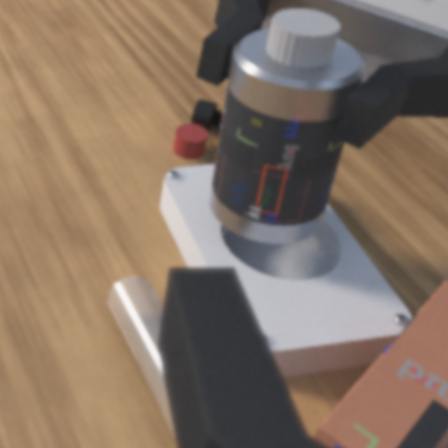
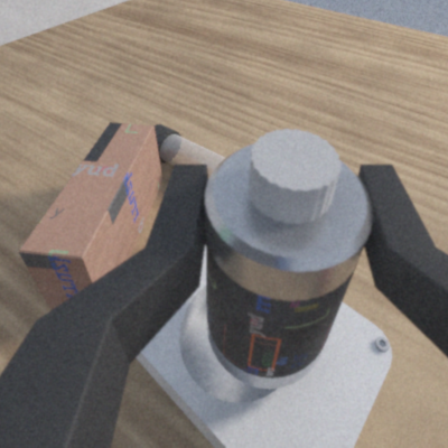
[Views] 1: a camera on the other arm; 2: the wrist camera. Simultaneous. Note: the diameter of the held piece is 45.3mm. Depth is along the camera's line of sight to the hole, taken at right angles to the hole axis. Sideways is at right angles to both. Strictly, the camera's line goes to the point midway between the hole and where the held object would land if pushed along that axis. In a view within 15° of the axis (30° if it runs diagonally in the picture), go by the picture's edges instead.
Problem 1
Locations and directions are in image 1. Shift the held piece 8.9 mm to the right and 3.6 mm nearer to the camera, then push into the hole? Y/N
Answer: No. Tilt the held piece's tail end 2 deg to the right, pivoting on its leading end. Then make that move, and slide it straight in.
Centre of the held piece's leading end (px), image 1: (264, 210)
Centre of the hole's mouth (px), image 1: (280, 237)
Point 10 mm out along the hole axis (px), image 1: (285, 219)
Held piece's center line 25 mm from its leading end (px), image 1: (275, 161)
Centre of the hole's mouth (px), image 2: (241, 329)
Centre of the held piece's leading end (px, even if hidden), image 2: (266, 321)
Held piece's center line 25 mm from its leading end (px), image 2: (272, 285)
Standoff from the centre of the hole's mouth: 8.6 mm
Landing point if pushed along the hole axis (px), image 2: (265, 331)
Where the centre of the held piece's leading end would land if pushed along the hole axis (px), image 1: (259, 226)

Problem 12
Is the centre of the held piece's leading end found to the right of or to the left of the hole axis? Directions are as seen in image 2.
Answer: Right
